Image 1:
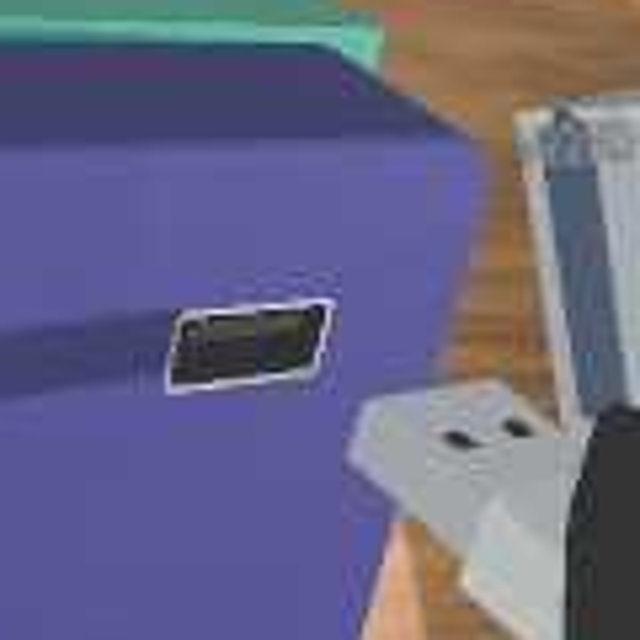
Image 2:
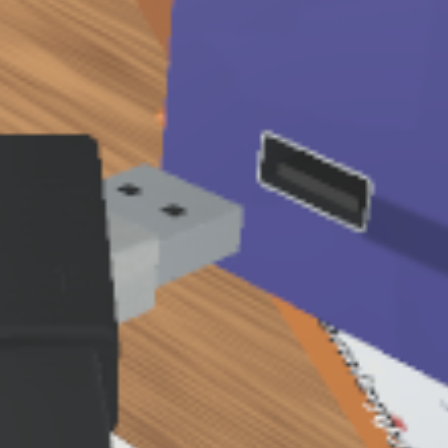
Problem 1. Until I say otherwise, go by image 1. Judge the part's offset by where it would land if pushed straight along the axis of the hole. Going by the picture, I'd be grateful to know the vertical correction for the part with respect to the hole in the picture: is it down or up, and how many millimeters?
Down, 3.0 mm
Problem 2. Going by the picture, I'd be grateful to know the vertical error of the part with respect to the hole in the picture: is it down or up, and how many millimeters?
Up, 3.0 mm
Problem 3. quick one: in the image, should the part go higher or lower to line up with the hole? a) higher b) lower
b
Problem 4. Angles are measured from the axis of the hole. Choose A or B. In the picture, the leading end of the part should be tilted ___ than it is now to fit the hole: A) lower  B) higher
A
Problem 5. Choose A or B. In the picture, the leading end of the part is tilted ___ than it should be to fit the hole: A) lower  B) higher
B
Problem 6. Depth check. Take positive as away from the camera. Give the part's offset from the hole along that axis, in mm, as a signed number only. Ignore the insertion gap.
+3.8
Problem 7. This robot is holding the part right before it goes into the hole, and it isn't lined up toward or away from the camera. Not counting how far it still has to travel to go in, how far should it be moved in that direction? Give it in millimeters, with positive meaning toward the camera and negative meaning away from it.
+3.8 mm
